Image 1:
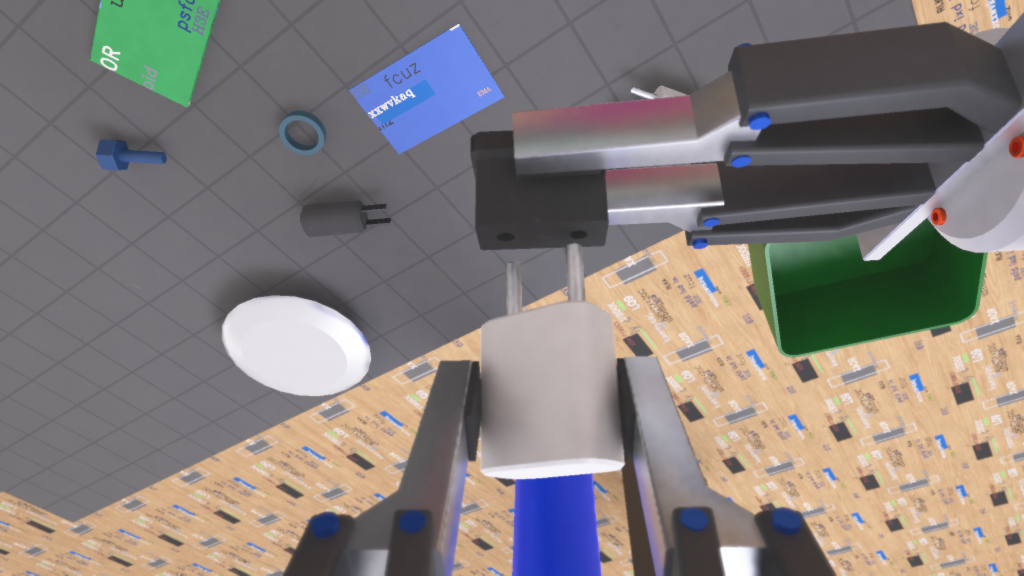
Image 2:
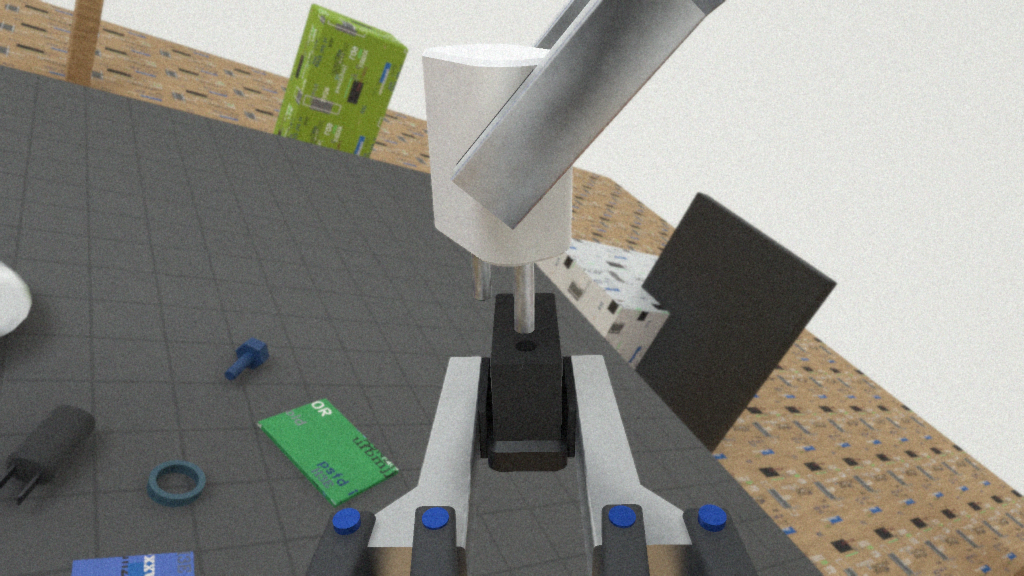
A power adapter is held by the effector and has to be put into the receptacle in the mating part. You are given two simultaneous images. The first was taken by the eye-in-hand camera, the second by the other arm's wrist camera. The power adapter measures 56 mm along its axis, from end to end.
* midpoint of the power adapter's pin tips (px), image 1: (542, 255)
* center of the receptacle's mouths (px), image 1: (541, 236)
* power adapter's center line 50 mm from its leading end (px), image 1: (550, 445)
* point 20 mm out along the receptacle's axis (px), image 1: (544, 307)
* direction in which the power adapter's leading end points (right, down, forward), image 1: [-0.02, -0.93, 0.38]
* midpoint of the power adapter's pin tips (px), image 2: (502, 313)
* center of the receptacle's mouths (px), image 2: (525, 325)
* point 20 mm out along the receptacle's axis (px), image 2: (524, 243)
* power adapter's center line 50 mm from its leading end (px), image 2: (495, 84)
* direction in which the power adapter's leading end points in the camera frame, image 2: [0.02, 0.90, 0.44]
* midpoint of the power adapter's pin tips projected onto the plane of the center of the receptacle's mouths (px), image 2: (502, 325)
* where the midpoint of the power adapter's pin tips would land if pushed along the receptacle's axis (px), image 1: (542, 244)
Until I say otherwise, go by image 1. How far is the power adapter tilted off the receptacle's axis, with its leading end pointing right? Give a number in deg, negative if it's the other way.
-1
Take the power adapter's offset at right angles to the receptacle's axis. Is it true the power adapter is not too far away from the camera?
No
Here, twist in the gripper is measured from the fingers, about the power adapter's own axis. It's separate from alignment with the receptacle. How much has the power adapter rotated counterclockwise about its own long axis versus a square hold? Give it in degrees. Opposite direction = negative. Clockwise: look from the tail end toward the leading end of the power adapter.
32
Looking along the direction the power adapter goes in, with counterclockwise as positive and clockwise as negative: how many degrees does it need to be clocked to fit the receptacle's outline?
-32°
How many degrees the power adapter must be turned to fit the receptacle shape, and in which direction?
32° clockwise
